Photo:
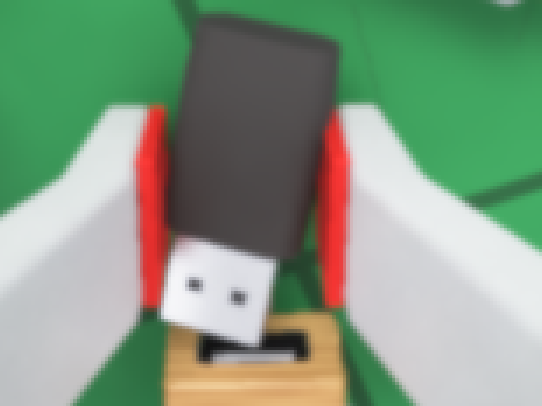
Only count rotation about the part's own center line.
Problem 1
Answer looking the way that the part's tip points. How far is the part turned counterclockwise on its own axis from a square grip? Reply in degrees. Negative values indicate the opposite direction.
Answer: -15

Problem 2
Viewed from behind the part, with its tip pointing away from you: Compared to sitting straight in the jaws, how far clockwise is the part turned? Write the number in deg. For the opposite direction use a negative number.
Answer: 15

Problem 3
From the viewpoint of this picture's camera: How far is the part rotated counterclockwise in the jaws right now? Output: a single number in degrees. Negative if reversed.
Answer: -15

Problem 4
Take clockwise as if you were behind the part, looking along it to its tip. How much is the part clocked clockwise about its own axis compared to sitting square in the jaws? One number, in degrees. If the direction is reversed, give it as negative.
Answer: 15
